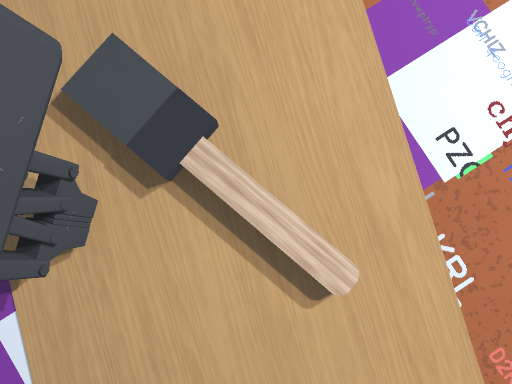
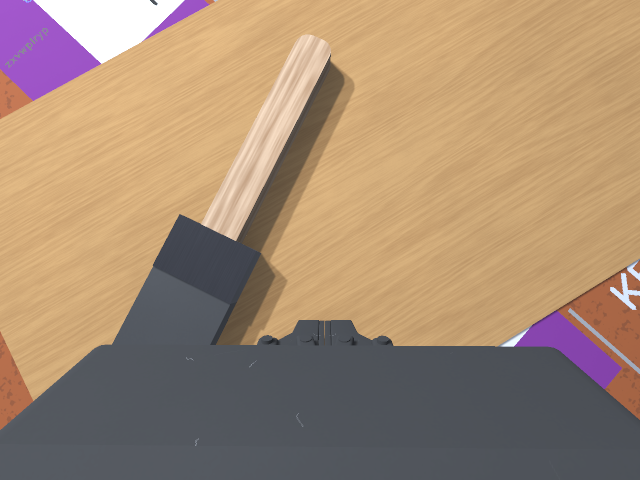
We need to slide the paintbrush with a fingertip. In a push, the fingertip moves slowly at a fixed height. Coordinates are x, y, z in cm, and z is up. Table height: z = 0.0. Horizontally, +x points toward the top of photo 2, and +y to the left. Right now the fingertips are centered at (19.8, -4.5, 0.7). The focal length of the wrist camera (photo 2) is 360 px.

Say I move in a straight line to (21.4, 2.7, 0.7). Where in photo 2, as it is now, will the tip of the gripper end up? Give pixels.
(169, 297)

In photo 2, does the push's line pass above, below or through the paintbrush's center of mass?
Below it

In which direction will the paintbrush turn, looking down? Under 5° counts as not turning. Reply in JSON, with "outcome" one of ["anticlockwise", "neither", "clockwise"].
{"outcome": "clockwise"}

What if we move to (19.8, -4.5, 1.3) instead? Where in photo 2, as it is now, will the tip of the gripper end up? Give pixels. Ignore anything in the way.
(324, 335)

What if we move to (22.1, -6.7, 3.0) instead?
(380, 282)
